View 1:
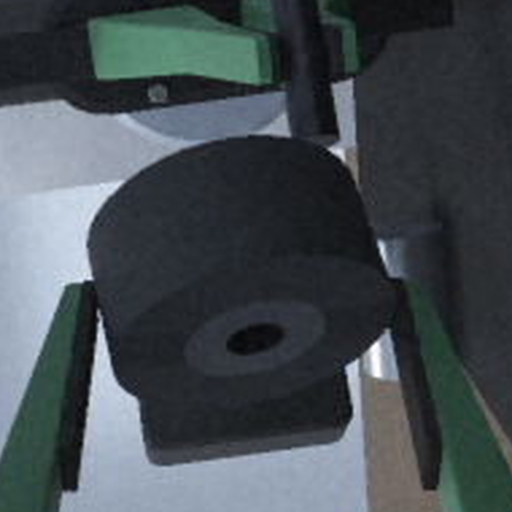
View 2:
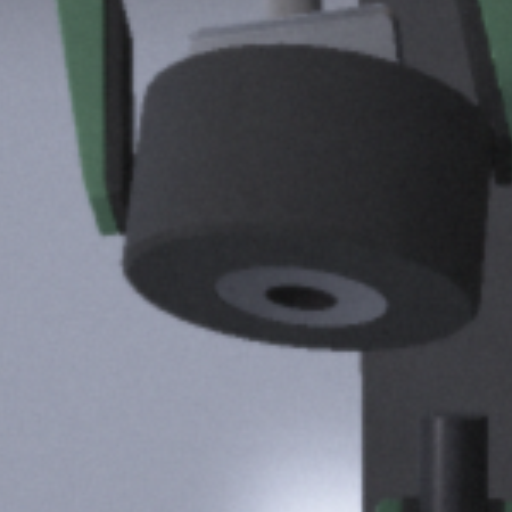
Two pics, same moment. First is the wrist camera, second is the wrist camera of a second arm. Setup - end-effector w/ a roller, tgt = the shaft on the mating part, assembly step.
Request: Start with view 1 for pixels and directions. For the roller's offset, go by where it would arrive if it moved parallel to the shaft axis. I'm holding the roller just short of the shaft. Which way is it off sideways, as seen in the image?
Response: Left.
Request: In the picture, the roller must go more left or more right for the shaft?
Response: More right
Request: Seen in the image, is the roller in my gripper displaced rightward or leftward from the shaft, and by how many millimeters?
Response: Leftward, 15 mm
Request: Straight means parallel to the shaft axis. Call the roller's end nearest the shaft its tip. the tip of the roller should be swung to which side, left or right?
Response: right
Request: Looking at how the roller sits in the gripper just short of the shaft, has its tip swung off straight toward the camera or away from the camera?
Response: Its tip has swung 20° away from the camera.
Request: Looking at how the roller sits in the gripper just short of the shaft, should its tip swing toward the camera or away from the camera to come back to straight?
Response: Its tip should swing 20° toward the camera.
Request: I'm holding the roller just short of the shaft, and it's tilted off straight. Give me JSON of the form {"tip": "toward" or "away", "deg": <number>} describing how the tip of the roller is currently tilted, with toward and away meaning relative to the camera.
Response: {"tip": "away", "deg": 20}
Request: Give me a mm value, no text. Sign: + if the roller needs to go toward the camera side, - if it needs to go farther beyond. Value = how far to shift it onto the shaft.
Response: -10
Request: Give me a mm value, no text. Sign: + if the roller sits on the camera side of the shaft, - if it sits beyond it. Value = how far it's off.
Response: 10
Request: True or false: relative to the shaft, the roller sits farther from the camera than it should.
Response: False
